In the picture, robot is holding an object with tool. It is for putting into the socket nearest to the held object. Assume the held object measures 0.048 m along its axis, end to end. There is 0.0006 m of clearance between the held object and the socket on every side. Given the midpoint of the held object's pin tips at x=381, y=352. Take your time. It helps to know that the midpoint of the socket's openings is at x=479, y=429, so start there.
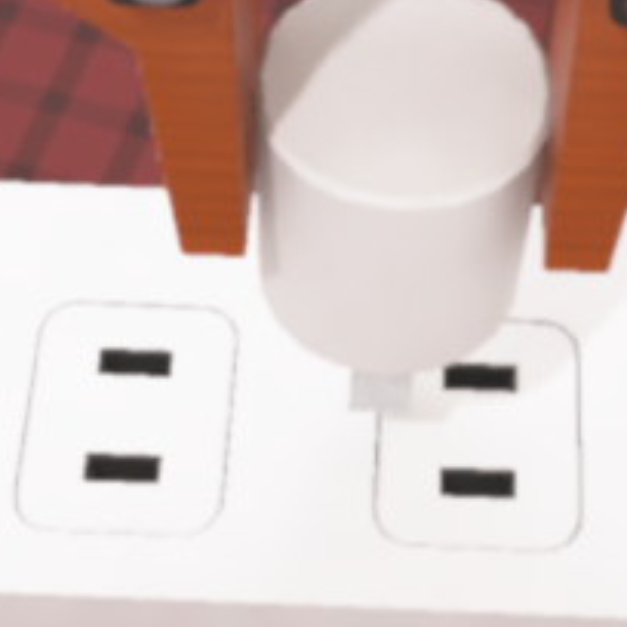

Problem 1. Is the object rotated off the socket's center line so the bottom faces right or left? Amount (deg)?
1° left

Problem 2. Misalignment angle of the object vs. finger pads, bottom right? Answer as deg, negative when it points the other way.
-1

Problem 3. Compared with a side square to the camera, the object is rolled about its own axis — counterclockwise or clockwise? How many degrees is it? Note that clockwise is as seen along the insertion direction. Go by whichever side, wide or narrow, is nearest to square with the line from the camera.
2° counterclockwise

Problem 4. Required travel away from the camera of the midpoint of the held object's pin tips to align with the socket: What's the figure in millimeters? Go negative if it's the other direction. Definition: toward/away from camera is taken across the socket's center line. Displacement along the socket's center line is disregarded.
-1.7

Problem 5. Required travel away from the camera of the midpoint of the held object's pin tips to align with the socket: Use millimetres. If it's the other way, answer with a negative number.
-1.7
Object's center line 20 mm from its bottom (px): x=389, y=254
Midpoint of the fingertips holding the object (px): x=398, y=188
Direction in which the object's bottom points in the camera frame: [-0.06, 0.55, 0.83]
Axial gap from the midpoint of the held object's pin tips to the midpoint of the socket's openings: 12.6 mm
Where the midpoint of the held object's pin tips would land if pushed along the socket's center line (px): x=379, y=406
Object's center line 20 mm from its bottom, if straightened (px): x=384, y=254
